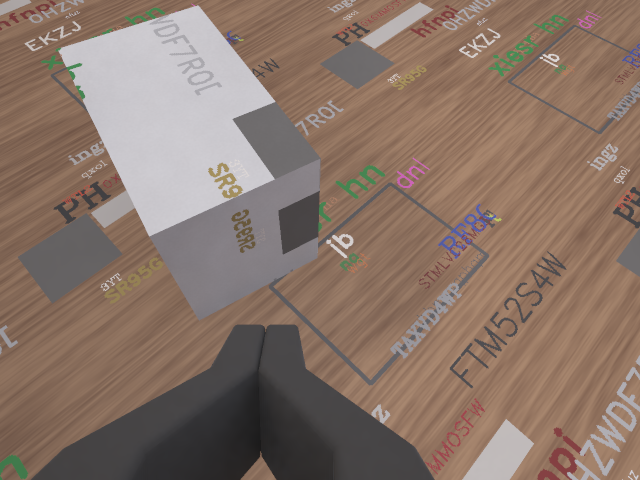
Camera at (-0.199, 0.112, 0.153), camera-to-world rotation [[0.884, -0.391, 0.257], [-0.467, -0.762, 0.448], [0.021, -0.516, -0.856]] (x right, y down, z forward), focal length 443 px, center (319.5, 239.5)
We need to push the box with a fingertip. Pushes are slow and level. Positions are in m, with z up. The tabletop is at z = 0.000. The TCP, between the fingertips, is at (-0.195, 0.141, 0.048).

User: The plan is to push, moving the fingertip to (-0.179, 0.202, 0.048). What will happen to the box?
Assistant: It slides, and turns counterclockwise by about 5° (seen from above).

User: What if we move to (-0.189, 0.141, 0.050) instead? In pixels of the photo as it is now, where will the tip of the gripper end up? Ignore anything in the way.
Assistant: (290, 352)

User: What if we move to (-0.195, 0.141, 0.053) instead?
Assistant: (265, 362)
